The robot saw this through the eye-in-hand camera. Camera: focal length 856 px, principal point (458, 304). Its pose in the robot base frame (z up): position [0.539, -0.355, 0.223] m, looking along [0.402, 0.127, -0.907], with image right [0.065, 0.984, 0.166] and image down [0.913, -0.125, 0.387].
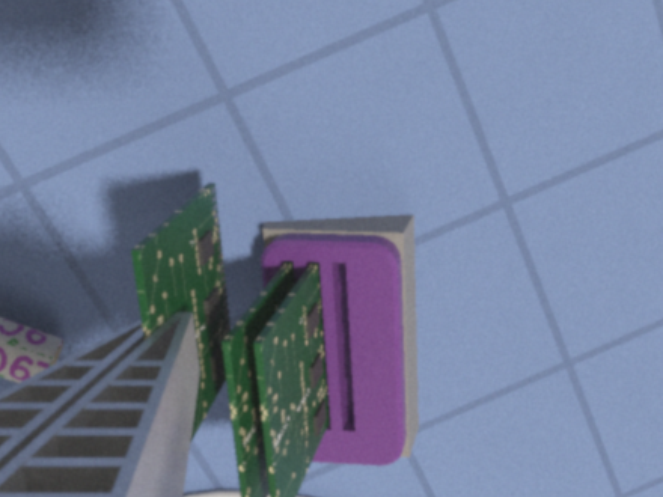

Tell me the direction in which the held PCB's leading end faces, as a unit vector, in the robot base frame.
[0.04, 0.16, -0.99]
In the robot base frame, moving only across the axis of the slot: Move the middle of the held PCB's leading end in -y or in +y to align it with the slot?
+y
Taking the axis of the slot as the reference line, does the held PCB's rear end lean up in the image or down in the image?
Up
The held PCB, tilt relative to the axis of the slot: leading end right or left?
Left
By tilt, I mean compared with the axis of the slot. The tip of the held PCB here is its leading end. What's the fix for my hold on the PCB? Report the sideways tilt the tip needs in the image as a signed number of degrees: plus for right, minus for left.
5°
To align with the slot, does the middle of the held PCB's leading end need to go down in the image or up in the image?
Down
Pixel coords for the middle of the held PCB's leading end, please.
(222, 277)
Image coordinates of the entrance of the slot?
(344, 350)
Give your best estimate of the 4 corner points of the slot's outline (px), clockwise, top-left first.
(331, 262), (345, 262), (355, 431), (342, 430)
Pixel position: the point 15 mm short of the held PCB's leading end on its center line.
(205, 299)
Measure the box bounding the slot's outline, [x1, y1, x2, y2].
[331, 262, 355, 431]
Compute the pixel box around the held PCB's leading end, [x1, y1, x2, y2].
[208, 184, 234, 363]
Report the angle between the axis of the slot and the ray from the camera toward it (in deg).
29 deg
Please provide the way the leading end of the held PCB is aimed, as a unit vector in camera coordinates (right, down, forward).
[0.00, -0.37, 0.93]
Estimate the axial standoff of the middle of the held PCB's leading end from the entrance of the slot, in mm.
9 mm
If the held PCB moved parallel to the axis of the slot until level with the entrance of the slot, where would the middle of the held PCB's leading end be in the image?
(234, 264)
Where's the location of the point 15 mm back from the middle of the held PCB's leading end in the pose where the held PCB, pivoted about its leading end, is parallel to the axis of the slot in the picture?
(199, 301)
